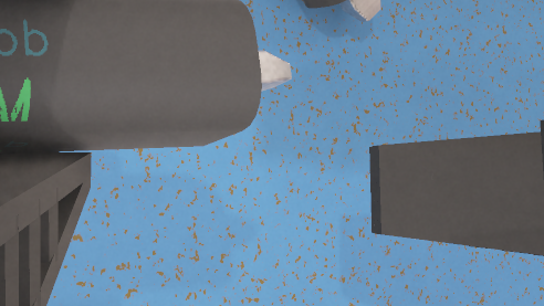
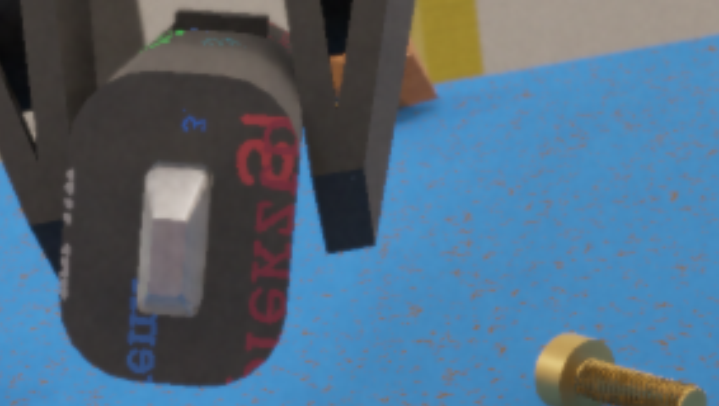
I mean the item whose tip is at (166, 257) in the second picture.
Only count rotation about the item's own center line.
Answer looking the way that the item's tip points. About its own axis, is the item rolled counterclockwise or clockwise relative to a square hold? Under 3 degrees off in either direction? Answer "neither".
counterclockwise

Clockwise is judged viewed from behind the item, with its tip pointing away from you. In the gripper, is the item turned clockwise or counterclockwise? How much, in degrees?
counterclockwise, 14 degrees
